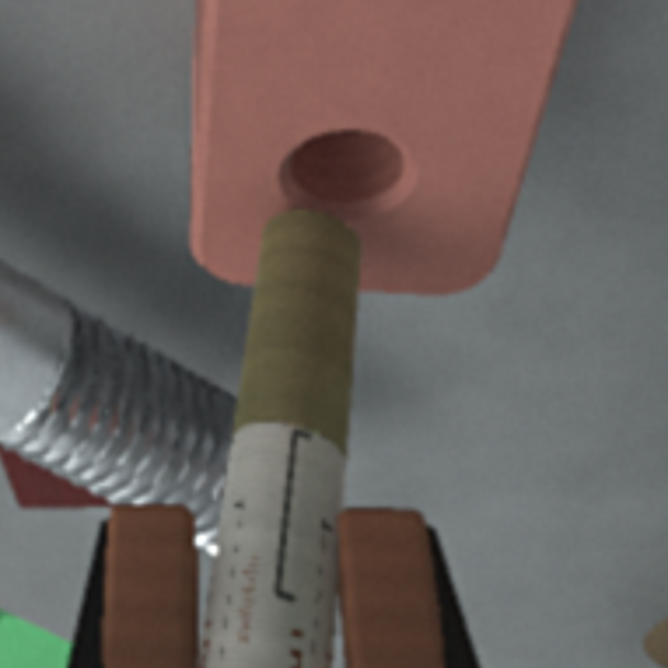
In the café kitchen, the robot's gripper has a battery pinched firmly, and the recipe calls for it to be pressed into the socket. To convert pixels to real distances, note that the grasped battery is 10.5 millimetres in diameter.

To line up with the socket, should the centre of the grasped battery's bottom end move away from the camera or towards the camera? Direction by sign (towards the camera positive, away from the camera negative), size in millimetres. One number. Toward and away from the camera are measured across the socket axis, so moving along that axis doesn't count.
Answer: 7.4
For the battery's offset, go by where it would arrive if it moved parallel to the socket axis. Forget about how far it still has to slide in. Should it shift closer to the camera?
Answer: Yes
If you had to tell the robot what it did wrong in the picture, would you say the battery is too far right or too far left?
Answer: I'd say it's too far left.
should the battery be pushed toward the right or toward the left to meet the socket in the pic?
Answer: toward the right
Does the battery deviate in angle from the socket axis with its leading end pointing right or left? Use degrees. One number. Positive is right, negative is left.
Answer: 10
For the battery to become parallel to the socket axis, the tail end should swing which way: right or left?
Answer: Right
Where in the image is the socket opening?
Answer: (347, 175)
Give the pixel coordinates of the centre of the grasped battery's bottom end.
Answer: (312, 238)
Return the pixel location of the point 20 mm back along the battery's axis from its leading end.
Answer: (291, 428)
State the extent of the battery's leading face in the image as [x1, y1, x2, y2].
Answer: [265, 208, 360, 267]
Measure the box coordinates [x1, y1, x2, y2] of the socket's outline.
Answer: [290, 137, 406, 212]
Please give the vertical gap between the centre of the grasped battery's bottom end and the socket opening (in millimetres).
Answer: 1.9
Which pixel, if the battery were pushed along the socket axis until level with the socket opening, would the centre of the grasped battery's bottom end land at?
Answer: (310, 222)
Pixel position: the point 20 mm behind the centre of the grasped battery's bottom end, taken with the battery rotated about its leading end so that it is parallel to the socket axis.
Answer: (329, 431)
